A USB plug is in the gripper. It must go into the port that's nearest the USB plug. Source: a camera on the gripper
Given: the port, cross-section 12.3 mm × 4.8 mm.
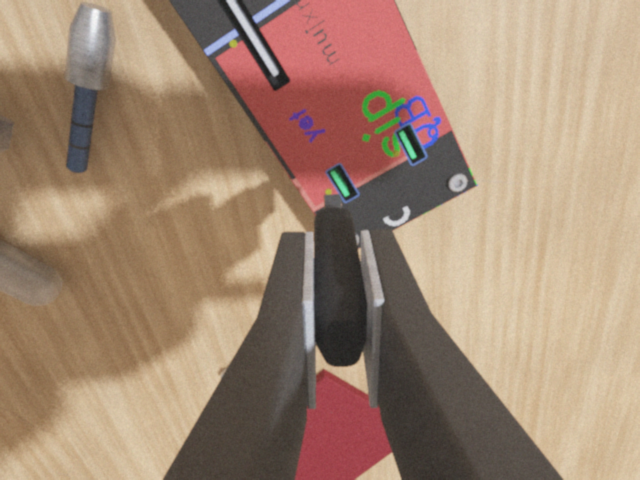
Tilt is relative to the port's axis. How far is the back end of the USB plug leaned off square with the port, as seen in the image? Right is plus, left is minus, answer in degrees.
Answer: -3°
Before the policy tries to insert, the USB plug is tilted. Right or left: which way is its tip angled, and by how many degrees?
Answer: Right, 3 degrees
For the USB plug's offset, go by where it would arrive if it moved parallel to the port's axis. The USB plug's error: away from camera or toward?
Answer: Toward the camera.
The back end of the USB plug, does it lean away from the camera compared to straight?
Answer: No
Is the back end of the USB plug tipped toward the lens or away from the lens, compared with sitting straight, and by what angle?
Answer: Toward the lens, 4°
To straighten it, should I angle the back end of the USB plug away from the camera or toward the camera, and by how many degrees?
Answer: Away from the camera, 4 degrees
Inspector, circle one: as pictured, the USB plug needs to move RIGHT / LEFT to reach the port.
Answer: Right
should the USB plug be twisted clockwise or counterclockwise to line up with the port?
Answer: counterclockwise
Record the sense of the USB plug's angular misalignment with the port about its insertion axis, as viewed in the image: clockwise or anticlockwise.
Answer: clockwise
